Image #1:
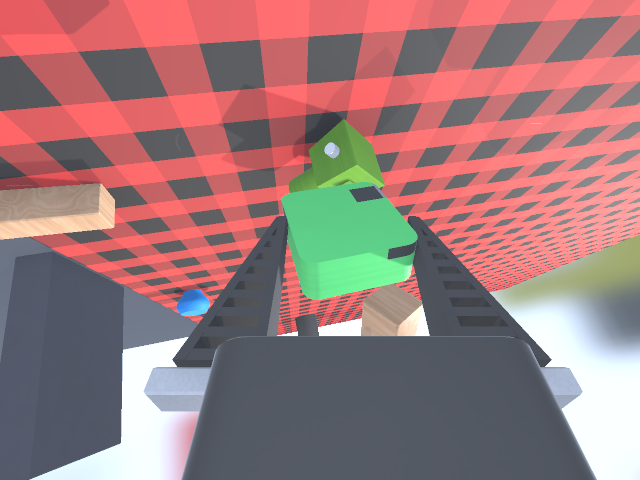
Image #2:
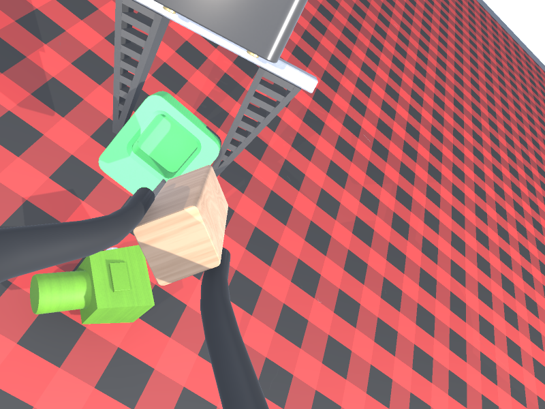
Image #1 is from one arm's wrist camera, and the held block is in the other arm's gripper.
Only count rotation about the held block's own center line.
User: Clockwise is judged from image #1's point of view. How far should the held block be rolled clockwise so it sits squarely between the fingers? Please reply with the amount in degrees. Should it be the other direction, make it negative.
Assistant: +28
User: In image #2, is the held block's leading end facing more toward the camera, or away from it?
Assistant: away
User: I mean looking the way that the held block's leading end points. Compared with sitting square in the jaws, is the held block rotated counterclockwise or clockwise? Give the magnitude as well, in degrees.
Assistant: clockwise, 28°
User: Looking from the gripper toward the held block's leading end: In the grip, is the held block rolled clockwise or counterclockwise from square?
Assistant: clockwise
